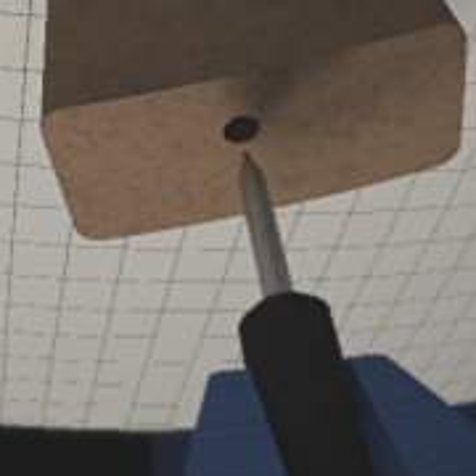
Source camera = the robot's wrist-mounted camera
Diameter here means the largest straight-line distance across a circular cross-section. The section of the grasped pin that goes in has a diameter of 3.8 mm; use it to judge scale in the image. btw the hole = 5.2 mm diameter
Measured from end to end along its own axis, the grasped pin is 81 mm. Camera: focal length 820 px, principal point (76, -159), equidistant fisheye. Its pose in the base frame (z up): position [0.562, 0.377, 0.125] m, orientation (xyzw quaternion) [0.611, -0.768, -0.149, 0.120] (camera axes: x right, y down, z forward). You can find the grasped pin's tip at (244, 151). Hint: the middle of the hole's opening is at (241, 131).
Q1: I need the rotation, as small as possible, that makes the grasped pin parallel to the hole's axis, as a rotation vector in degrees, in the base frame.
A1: [0, 0, 0]
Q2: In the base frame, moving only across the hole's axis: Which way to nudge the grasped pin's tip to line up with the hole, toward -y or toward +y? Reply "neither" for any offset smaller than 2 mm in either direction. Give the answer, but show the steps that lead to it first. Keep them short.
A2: Move to the right ≈ 0.3 mm, along [0.06, -1.00, 0.00]
Move further from the camera ≈ -1.0 mm, along [-1.00, -0.06, 0.00]
y: 0.3 × -1.0 + -1.0 × -0.06 = -0.2 mm
=> neither
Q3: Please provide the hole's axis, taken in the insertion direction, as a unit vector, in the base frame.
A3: [0.00, 0.00, -1.00]
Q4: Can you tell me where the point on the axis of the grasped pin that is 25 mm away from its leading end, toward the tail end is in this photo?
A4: (277, 288)
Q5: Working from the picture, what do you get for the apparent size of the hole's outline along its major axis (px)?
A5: 36
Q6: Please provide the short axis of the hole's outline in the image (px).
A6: 25
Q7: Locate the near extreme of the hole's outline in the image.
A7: (238, 118)
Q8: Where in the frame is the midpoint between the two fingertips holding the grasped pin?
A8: (296, 374)
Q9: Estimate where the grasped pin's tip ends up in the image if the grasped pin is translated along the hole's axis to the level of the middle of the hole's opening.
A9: (241, 136)
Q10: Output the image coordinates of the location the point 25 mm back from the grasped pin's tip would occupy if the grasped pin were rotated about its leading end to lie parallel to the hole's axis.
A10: (277, 288)
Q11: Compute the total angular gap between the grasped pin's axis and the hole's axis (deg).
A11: 0
